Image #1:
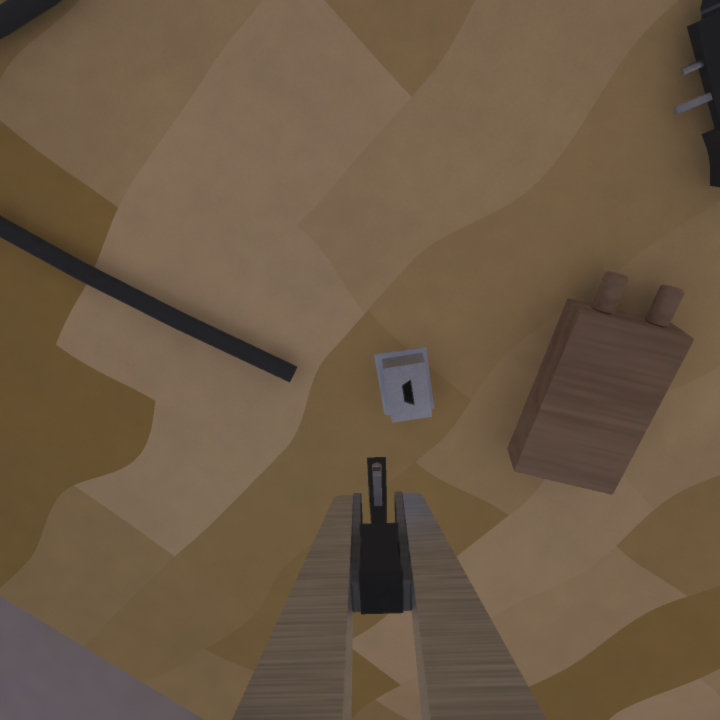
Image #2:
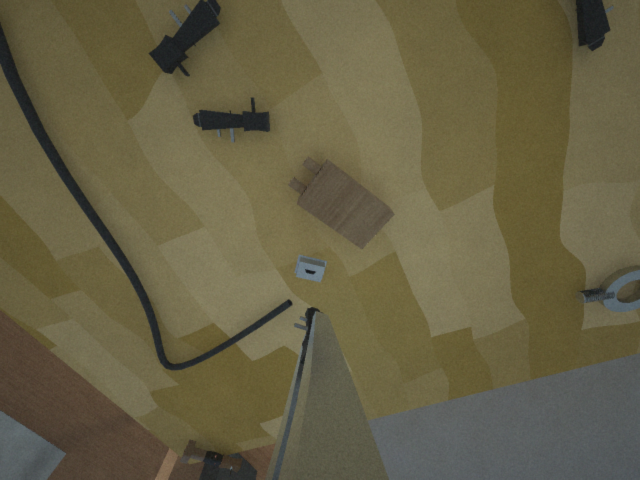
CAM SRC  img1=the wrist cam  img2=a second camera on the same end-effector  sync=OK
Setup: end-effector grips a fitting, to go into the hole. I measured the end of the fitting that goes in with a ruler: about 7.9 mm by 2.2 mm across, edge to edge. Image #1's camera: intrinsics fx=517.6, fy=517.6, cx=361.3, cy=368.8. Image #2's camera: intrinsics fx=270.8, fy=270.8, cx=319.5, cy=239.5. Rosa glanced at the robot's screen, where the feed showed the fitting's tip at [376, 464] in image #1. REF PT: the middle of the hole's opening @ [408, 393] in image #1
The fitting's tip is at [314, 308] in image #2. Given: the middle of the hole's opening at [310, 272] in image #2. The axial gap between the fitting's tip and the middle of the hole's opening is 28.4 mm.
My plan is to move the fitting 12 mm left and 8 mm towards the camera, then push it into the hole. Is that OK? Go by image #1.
Not yet. That move goes the wrong way. Roll the fitting 7° counterclockwise, as seen from its rear end. Shift the fitting 12 mm right and 8 mm towards the camera. Then guide it straight in.
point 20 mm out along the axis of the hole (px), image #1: [413, 422]
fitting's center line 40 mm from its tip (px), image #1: [380, 568]
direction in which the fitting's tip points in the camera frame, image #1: [0.01, -0.39, 0.92]
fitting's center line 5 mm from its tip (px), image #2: [314, 312]
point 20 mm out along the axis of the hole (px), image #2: [309, 285]
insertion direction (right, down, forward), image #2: [0.00, -0.36, 0.93]
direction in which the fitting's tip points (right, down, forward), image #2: [0.00, -0.36, 0.93]
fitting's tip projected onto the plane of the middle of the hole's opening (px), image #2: [315, 287]
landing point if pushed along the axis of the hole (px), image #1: [374, 417]
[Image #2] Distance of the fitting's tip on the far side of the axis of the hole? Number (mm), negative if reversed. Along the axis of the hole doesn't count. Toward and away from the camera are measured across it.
13
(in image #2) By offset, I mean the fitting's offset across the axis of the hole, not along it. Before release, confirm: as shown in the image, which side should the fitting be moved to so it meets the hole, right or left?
Left
